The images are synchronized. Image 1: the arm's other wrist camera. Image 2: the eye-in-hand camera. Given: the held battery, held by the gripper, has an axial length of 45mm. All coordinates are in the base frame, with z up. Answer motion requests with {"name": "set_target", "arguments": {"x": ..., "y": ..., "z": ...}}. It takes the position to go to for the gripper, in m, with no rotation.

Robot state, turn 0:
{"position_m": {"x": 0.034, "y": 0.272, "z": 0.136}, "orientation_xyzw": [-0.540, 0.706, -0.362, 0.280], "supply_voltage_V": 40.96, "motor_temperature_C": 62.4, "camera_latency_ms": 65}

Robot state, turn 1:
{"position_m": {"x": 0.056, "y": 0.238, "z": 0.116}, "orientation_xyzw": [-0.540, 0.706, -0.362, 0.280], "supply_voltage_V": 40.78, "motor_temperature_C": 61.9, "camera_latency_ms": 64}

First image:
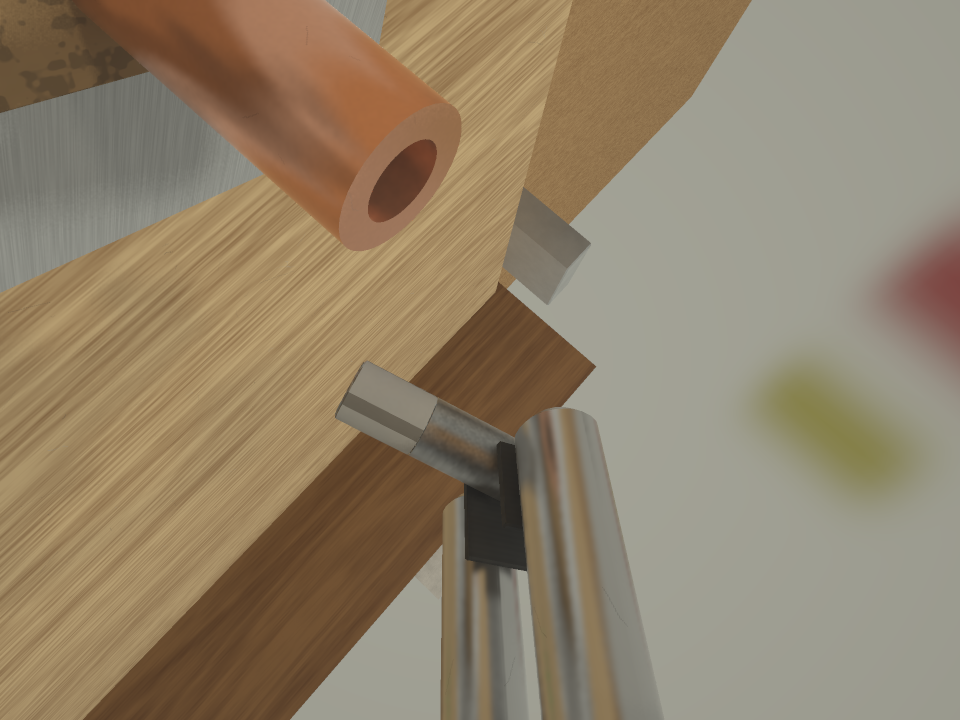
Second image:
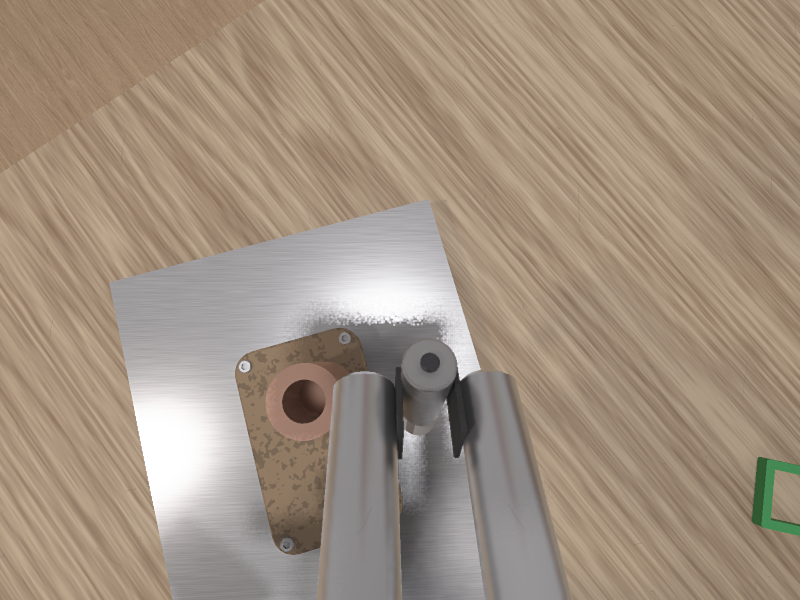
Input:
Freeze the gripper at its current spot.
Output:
{"name": "set_target", "arguments": {"x": 0.056, "y": 0.238, "z": 0.116}}
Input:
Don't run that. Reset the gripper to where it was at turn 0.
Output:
{"name": "set_target", "arguments": {"x": 0.034, "y": 0.272, "z": 0.136}}
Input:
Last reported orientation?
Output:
[-0.540, 0.706, -0.362, 0.280]
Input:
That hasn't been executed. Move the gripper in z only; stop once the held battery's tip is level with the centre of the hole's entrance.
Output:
{"name": "set_target", "arguments": {"x": 0.056, "y": 0.238, "z": 0.108}}
